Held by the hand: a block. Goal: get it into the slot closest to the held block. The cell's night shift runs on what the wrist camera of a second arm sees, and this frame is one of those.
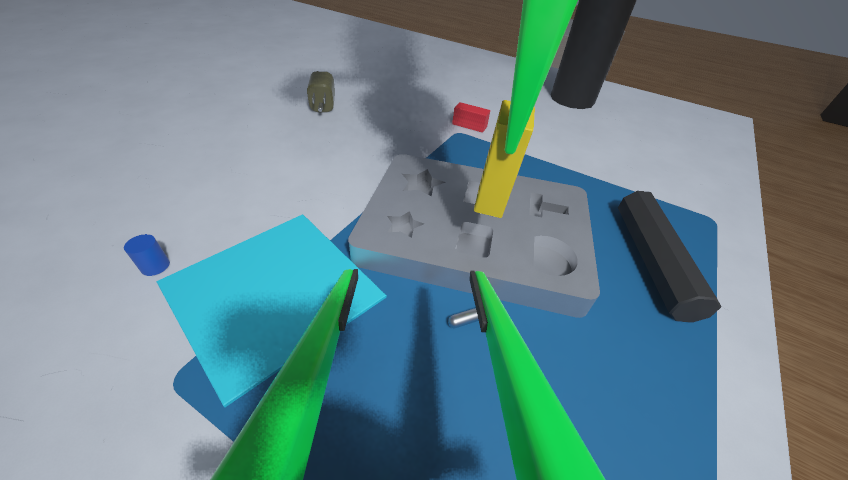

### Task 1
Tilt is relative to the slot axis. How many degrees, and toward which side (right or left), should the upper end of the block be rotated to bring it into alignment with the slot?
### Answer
3° to the left

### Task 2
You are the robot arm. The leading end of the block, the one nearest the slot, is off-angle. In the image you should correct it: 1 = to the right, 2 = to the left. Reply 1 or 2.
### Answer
1

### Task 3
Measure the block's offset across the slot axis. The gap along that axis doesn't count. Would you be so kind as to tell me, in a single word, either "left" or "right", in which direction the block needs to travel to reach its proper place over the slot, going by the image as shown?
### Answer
left

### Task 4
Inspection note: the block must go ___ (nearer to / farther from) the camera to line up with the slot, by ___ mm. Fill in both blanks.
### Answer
Farther from, 1.8 mm

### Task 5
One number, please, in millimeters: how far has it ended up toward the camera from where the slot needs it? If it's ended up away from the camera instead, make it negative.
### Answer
+1.8 mm

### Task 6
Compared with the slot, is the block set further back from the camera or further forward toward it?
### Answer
Further forward
